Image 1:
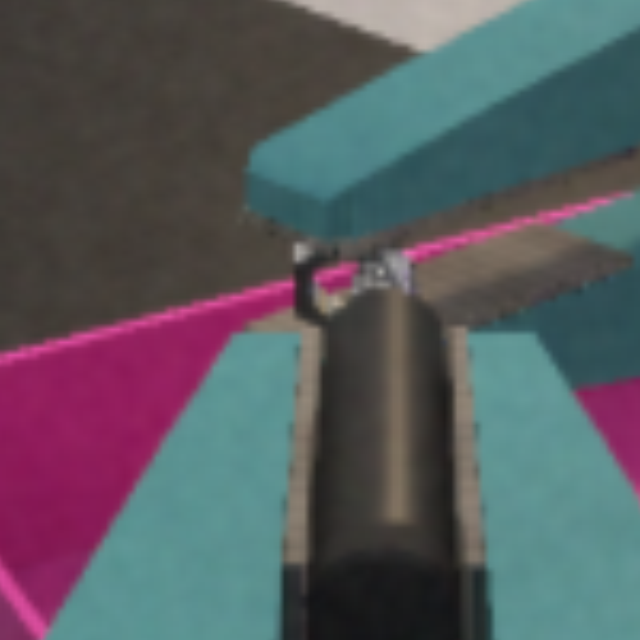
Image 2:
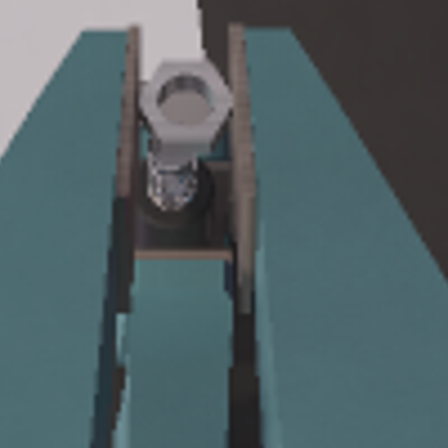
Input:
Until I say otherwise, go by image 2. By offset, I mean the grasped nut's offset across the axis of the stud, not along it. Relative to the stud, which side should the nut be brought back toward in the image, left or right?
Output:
Left
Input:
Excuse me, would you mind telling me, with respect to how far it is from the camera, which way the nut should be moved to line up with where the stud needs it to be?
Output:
Nearer the camera
